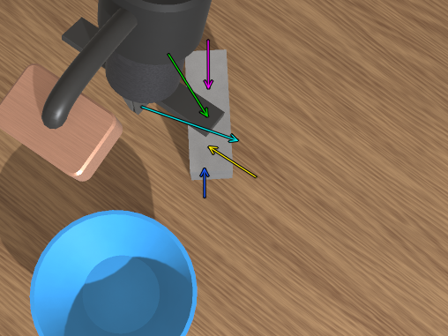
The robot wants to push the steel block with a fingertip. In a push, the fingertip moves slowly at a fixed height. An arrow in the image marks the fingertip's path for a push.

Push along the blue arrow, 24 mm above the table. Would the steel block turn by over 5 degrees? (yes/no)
no
